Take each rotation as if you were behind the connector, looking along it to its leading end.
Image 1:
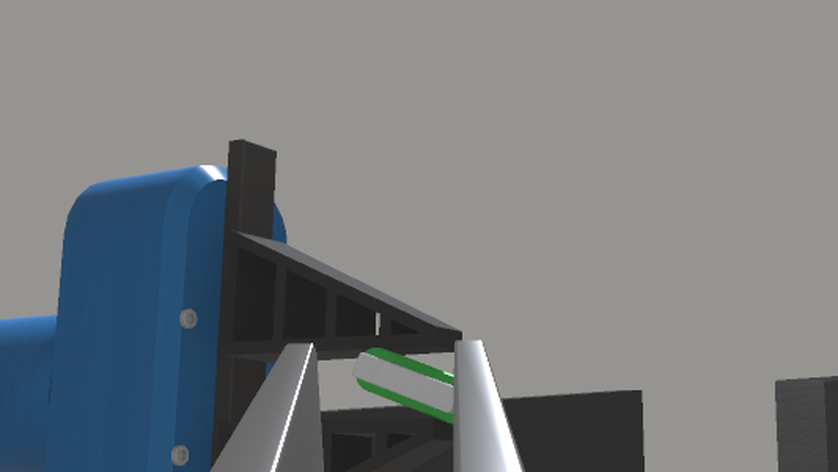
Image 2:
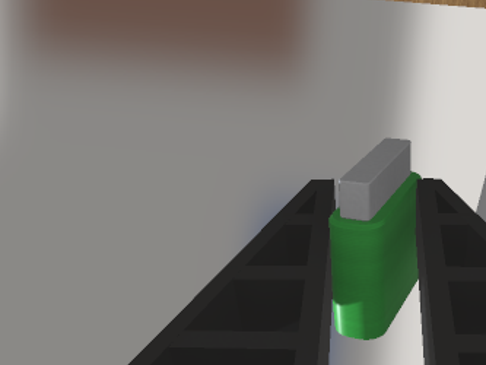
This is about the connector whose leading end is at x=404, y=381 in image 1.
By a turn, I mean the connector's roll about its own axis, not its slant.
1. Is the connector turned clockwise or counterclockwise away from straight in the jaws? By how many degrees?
20 degrees counterclockwise
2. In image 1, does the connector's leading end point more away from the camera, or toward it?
Toward
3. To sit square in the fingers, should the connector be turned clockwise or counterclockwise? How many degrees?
20 degrees clockwise
